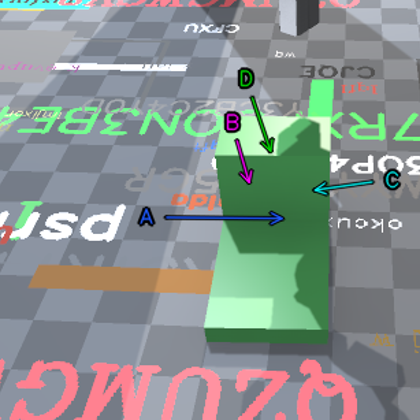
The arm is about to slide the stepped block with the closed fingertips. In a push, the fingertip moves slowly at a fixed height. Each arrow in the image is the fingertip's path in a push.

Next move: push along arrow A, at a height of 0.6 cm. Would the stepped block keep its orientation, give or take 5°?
No.
